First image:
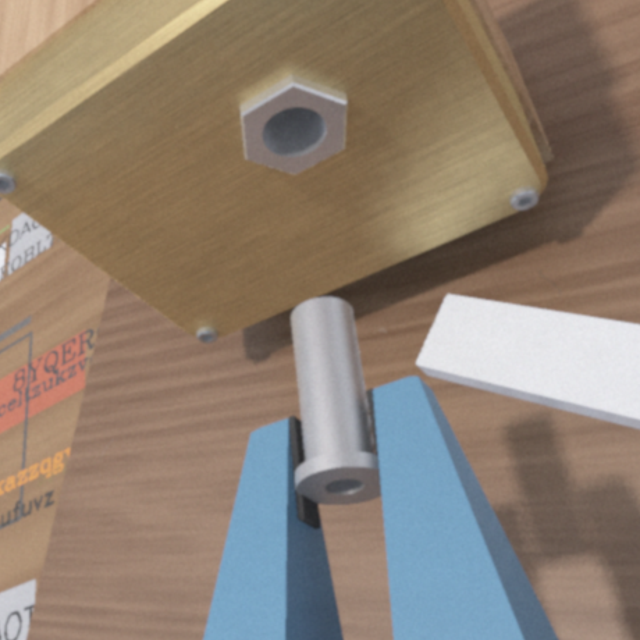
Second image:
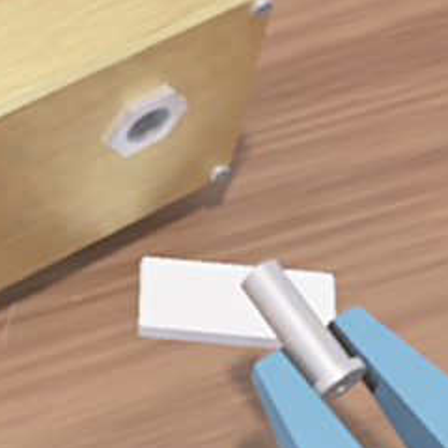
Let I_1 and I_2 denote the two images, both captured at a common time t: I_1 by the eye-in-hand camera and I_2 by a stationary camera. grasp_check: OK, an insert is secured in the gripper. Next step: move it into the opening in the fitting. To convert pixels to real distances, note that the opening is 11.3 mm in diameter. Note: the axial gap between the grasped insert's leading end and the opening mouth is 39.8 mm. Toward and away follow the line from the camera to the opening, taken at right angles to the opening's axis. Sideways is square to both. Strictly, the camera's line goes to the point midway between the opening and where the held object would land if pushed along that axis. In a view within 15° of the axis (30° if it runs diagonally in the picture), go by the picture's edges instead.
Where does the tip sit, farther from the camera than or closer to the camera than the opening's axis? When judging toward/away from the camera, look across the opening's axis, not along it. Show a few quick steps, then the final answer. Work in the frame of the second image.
The second image: tip at [258, 274], opening at [148, 125]
The first image: tip at [321, 315], opening at [294, 133]
Let g be the gap along the axis, d the offset away from the second image's camera, and s the offset to the right in the second image
s ≈ 0.3 mm
In the second image it looks 36.5 mm out along the axis: 0.91 g + 0.41 d = 36.5
In the first image it looks 0.7 mm across the axis (right is positive): 0.76 d + 0.65 s = 0.7
Solving: g = 39.8 mm, d = 0.7 mm
Answer: Farther
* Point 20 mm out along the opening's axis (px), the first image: [304, 216]
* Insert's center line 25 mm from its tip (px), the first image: [342, 473]
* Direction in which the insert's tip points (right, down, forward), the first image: [0.00, -0.82, 0.57]
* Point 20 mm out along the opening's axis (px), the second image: [200, 198]
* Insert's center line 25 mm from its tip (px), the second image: [335, 378]
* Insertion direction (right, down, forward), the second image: [-0.50, -0.68, 0.53]
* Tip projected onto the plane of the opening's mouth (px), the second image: [150, 125]
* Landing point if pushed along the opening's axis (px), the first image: [298, 133]
